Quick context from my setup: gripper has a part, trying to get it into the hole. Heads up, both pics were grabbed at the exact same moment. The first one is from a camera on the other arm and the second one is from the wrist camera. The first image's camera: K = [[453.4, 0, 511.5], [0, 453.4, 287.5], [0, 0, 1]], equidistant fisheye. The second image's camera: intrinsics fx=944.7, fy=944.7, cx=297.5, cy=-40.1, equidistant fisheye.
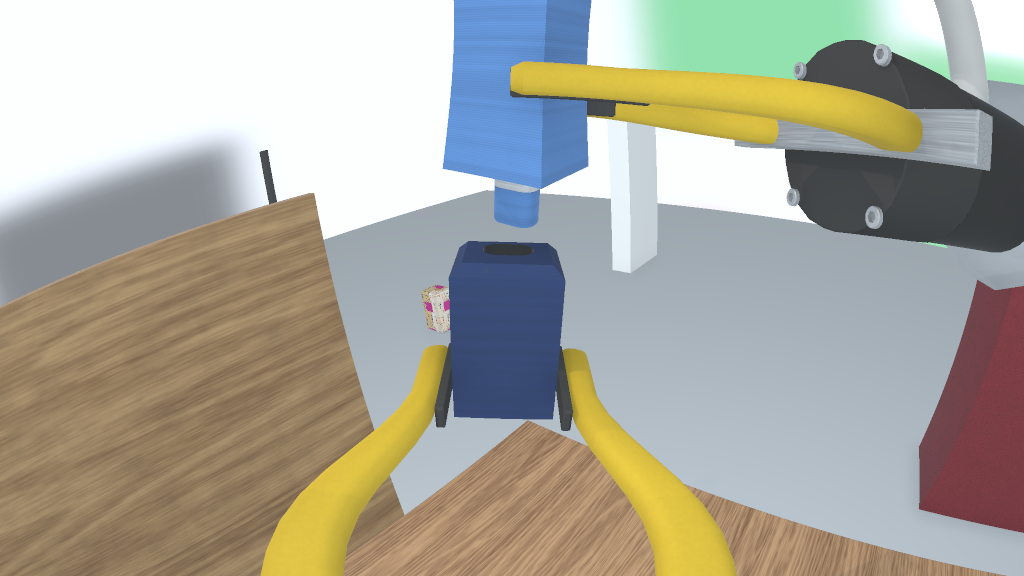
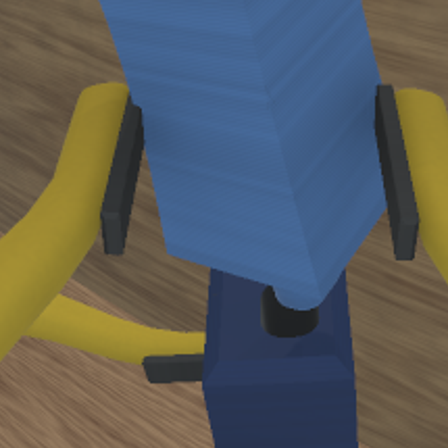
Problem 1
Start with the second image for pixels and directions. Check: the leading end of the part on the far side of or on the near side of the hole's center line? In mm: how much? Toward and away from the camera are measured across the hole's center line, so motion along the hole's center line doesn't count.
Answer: Near side, 1.6 mm
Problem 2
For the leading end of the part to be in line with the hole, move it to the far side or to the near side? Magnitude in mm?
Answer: Far side, 1.6 mm
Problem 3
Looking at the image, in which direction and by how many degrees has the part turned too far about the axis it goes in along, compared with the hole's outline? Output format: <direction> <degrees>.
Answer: clockwise 31.9
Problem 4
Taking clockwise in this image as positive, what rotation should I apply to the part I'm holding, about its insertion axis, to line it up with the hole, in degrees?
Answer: -31.9°
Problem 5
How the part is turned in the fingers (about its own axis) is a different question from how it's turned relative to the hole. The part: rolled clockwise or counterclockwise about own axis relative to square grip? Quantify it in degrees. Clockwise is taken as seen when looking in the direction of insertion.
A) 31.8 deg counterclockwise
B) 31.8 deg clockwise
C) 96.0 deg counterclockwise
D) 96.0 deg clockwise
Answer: B
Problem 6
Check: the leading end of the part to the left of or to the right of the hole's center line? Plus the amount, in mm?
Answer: Right, 3.0 mm
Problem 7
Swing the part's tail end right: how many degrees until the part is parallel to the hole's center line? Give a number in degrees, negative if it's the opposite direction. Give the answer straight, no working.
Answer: 7.4
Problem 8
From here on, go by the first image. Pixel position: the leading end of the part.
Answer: [515, 220]
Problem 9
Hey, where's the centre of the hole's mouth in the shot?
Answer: [508, 249]
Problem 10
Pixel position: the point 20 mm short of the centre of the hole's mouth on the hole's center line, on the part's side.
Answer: [510, 159]
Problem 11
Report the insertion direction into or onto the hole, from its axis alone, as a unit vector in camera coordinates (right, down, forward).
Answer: [-0.03, 0.92, 0.39]
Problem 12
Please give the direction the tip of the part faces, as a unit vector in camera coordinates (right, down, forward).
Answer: [-0.03, 0.86, 0.50]
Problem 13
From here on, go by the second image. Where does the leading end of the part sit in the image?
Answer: [309, 284]
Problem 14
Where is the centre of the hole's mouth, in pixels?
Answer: [289, 307]
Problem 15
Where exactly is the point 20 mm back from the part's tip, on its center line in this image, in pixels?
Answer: [278, 167]
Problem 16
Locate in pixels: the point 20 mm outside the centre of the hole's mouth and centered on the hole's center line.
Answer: [278, 196]
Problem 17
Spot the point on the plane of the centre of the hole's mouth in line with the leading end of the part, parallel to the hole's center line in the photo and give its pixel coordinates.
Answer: [312, 314]
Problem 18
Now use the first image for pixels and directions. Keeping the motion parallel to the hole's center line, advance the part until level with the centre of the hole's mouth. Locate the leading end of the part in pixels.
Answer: [515, 245]
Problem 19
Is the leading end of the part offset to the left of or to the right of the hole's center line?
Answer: Right
